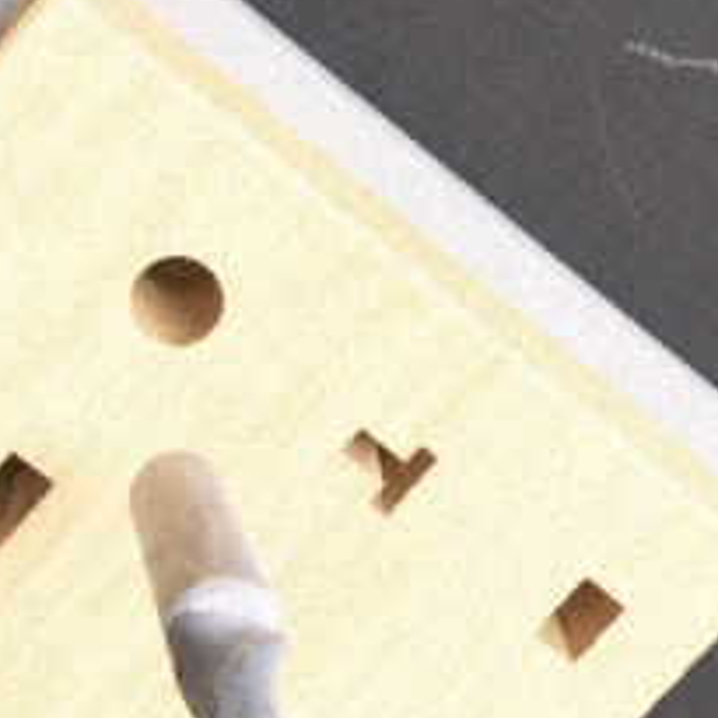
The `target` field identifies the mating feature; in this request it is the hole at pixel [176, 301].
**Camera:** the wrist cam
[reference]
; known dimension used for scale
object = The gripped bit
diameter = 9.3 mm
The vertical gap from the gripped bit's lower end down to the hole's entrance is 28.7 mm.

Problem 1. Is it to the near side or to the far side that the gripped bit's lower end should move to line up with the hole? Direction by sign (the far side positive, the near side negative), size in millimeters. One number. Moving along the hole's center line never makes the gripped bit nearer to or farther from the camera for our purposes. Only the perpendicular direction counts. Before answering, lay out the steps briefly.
Leading end at [176, 495], hole at [176, 301]
Gap along the axis ≈ 28.7 mm
Pushed straight in, it lands at [180, 391]
Its miss has a component of 90.2 px to the far side
Scale that way ≈ 8.91 px/mm
Offset = 90.2 / 8.91 = 10.1 mm
Answer: -10.1
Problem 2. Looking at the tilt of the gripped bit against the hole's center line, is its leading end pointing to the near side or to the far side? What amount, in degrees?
Far side, 6°
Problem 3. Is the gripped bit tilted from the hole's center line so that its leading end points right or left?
Left
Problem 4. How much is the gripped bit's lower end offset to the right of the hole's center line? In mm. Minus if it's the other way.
0.7
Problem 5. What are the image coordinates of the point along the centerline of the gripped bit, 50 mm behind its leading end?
[245, 699]
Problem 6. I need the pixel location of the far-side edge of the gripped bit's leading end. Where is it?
[175, 533]
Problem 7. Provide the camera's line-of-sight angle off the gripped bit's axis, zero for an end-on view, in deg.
18°
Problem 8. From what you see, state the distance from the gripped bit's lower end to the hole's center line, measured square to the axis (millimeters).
10.1 mm
